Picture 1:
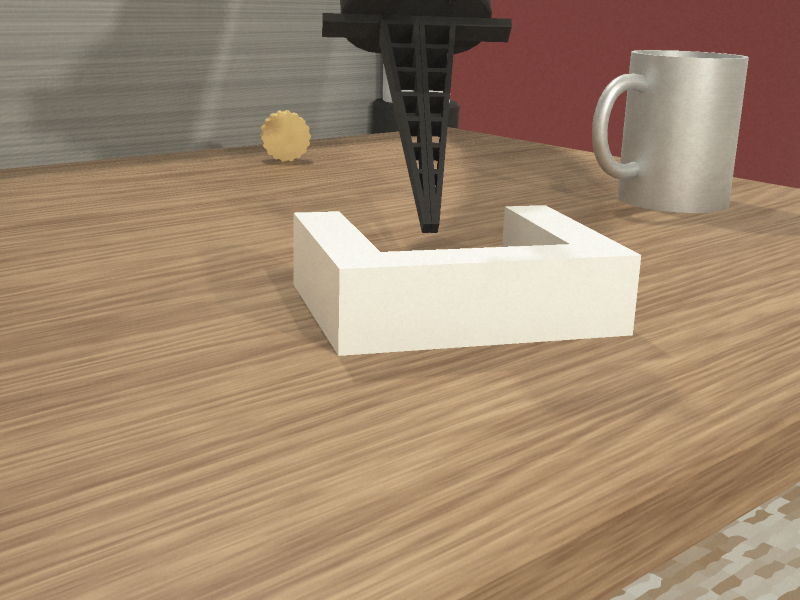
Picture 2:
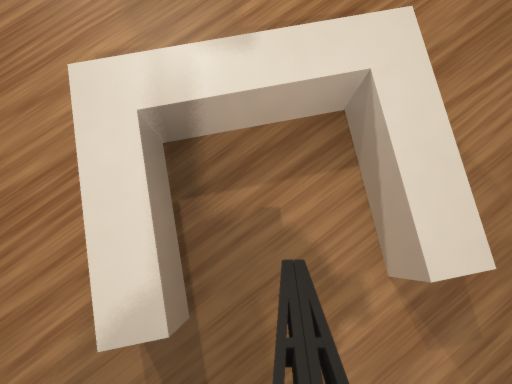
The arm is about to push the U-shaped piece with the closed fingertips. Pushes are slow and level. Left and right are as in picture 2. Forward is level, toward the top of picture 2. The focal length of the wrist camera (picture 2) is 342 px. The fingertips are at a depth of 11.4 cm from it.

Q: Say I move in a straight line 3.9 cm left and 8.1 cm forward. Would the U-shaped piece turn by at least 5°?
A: Yes.

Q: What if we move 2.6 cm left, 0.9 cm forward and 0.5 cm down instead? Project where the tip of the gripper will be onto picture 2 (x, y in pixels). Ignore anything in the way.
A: (217, 241)

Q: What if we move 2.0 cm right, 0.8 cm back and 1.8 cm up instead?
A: (371, 299)

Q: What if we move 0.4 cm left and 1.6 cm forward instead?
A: (279, 218)

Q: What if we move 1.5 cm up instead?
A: (298, 269)

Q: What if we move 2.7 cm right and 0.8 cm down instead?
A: (367, 267)

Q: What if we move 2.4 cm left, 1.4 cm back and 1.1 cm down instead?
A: (221, 308)
